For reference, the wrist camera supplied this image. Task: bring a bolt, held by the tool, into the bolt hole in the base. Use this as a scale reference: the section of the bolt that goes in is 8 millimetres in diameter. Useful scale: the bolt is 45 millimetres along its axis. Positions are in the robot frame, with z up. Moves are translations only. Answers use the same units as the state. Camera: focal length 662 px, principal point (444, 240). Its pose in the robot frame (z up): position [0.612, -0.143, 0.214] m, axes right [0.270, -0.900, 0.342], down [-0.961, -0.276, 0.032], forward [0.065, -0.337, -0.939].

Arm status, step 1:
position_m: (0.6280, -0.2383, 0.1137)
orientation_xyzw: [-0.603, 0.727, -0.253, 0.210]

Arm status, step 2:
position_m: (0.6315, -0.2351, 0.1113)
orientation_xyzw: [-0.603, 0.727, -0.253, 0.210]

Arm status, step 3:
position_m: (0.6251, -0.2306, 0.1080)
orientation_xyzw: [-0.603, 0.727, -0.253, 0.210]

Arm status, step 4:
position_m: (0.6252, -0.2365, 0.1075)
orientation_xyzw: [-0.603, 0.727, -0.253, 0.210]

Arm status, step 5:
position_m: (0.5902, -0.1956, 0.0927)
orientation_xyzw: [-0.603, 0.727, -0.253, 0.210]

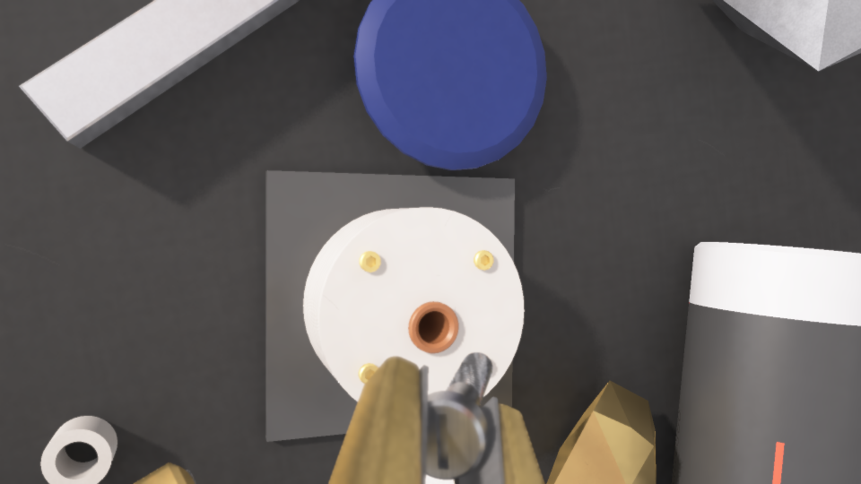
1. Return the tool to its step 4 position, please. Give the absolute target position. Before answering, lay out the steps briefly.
Now at (0.5902, -0.1956, 0.0927)
Move by (0.0350, -0.0409, 0.0148)
x: 0.5902 + 0.0350 = 0.6252
y: -0.1956 - 0.0409 = -0.2365
z: 0.0927 + 0.0148 = 0.1075
Answer: (0.6252, -0.2365, 0.1075)
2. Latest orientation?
[-0.603, 0.727, -0.253, 0.210]
